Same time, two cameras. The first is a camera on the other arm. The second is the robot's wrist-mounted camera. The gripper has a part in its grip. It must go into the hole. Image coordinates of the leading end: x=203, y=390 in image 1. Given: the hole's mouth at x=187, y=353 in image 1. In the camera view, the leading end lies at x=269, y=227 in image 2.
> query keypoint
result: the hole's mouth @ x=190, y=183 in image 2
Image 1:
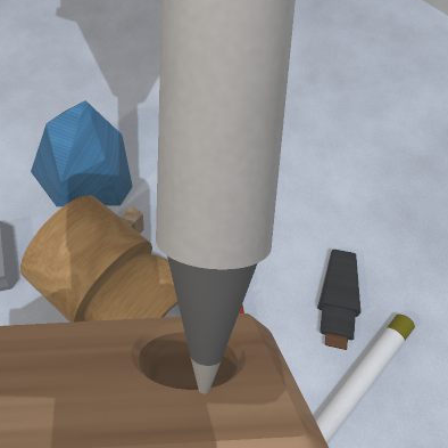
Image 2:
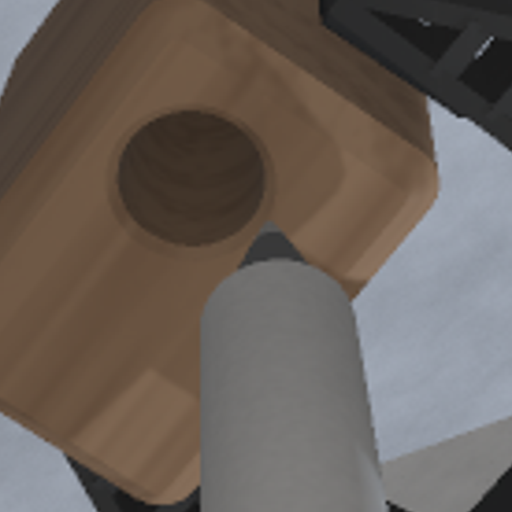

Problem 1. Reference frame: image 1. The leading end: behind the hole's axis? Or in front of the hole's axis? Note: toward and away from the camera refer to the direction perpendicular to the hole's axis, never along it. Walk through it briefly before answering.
Image 1: leading end at x=203, y=390, hole at x=187, y=353
Image 2: leading end at x=269, y=227, hole at x=190, y=183
Let g be the gap along the axis, d the offset away from image 1's camera, and s the offset to the right in image 1
s ≈ 1.7 mm
In image 1 it looks -3.5 mm out along the axis: 0.83 g + 0.56 d - 0.01 s = -3.5
In image 2 it looks 2.4 mm out along the axis: 0.4 g - 0.56 d - 0.73 s = 2.4
Solving: g = 0.1 mm, d = -6.4 mm
=> in front
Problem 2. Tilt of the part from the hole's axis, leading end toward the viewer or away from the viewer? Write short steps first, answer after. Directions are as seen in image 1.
If it were straight, the part would be seen about 53° from end-on
It's seen about 51° from end-on
Its tail end leans 53 - 51 = 2° toward the viewer, so its leading end points away from the viewer
=> away
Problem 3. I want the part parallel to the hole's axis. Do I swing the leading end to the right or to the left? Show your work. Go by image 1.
Leading end at x=203, y=390
30 mm back along its center line: x=221, y=92
If it were straight, that would be at x=205, y=89
The difference has a component of 15.5 px to the right
At about 12.22 px/mm, that's 15.5 / 12.22 = 1.3 mm
Its tail end leans asin(1.3 / 30) = 2° that way, so its leading end points to the left
=> right
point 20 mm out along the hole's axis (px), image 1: x=187, y=179
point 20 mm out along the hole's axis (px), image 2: x=173, y=308
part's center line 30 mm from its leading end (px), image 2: x=287, y=436
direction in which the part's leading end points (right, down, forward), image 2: [-0.03, -0.35, 0.94]
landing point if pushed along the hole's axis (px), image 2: x=269, y=226
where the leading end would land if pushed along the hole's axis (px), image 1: x=203, y=391
